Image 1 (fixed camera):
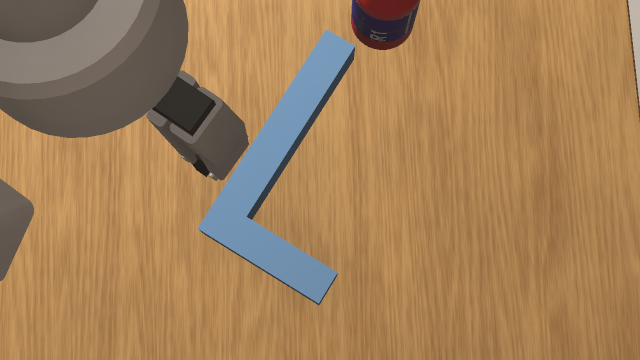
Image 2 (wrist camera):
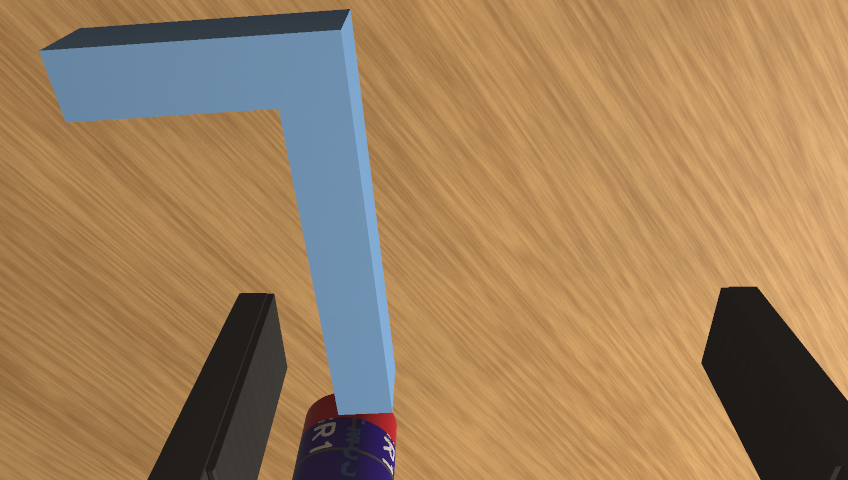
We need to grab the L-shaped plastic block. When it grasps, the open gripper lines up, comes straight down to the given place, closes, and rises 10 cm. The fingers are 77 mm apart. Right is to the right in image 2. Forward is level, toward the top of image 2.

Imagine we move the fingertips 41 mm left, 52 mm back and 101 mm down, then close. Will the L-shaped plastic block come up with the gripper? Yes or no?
Yes

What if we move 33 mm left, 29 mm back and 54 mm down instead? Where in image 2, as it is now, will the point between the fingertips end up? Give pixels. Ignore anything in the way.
(351, 282)
